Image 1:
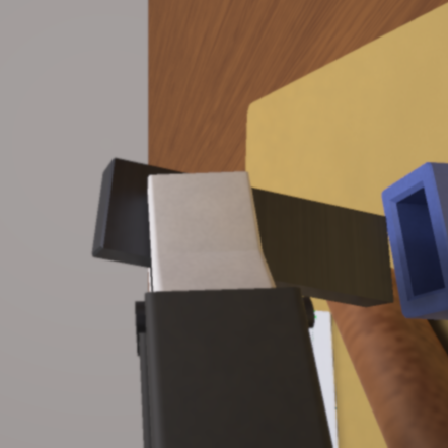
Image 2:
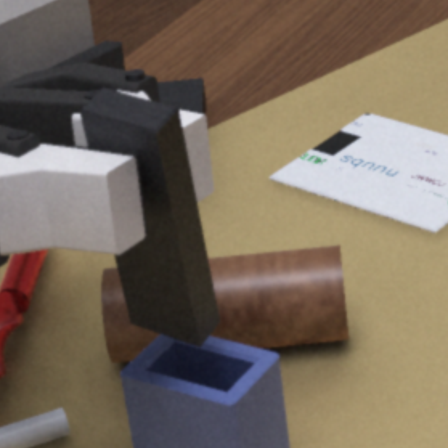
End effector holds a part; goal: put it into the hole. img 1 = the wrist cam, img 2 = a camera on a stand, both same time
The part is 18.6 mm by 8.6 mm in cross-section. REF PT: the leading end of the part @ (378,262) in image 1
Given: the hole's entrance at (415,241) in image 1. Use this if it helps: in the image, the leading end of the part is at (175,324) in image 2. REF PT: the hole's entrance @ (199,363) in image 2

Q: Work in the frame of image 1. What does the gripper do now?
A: Swing the part's rear end 8° toward the bottom of the picture and 9° away from the viewer, pivoting on its leading end. Move the part 4.9 mm toward the top of the picture and 1.2 mm away from the viewer. Then push it straight in.

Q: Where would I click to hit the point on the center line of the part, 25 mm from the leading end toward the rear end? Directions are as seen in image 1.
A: (274,241)

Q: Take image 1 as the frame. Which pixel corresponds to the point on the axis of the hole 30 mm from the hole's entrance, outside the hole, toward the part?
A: (283,234)

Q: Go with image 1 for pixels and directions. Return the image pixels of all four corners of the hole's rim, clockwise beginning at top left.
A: (392,202), (421,185), (442,287), (409,296)

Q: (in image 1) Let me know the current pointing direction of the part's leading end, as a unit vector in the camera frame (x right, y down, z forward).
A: [0.96, 0.21, 0.17]

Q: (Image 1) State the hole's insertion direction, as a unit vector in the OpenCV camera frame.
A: [1.00, 0.05, 0.04]

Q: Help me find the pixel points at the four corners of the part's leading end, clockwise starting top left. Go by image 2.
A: (152,302), (217,323), (200,347), (134,324)

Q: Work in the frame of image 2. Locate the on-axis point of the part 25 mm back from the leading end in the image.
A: (158,244)

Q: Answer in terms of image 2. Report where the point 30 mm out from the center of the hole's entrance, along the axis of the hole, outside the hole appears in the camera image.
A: (182,251)

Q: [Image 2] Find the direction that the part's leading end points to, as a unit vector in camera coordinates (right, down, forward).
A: [0.08, 0.77, 0.64]

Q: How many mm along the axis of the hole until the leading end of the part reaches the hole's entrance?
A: 9.3 mm

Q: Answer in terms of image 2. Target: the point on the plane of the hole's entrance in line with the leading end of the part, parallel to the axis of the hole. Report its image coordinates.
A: (181,358)

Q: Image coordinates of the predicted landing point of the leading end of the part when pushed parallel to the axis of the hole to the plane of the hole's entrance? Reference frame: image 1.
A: (419,264)
